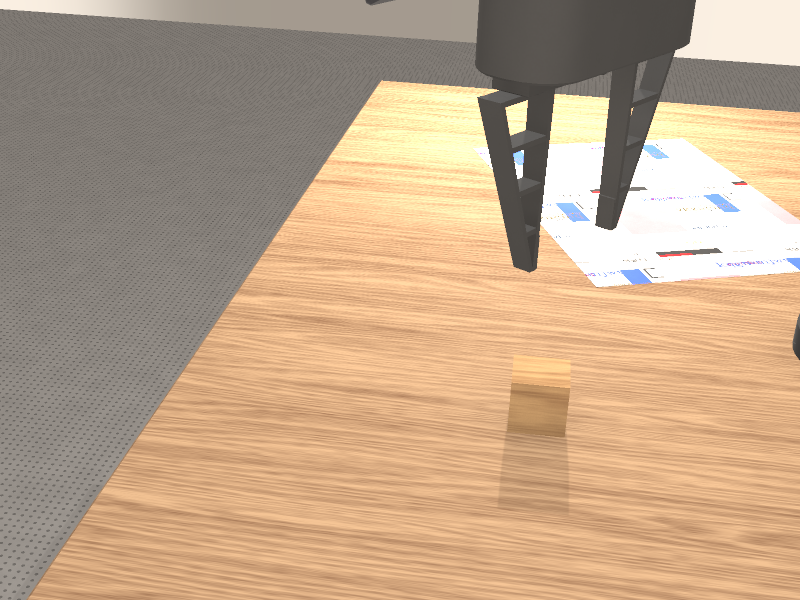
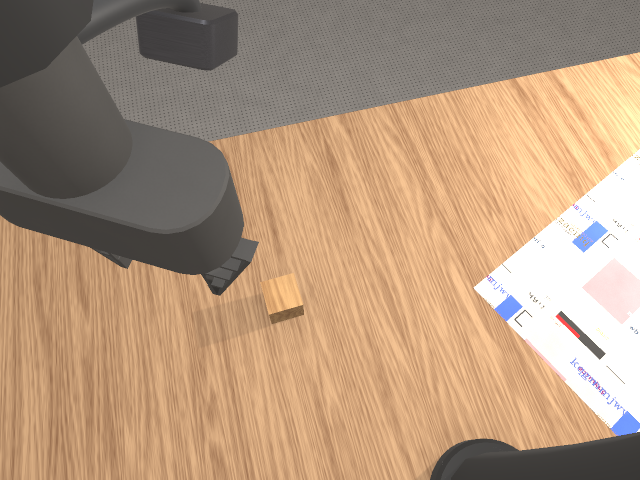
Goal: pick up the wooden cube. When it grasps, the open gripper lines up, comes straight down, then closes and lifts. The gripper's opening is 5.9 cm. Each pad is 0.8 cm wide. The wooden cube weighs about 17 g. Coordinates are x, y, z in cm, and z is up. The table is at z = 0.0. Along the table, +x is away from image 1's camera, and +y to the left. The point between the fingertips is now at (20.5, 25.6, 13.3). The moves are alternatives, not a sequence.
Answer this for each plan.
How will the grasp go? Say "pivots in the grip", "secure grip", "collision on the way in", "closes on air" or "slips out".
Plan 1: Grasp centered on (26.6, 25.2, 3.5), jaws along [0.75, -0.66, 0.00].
closes on air
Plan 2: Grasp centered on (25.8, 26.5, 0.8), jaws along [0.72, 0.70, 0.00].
slips out
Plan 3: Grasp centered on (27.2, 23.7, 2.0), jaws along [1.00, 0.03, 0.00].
secure grip
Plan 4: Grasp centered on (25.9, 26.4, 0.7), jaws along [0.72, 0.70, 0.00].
slips out
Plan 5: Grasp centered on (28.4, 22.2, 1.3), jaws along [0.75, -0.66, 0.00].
collision on the way in
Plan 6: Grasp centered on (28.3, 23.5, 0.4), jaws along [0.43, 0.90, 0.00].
slips out
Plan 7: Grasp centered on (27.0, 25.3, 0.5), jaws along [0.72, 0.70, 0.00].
secure grip
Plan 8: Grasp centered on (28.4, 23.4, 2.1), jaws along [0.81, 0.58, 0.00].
slips out
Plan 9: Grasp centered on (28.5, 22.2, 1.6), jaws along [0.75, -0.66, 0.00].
collision on the way in
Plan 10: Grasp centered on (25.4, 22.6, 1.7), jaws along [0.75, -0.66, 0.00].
closes on air
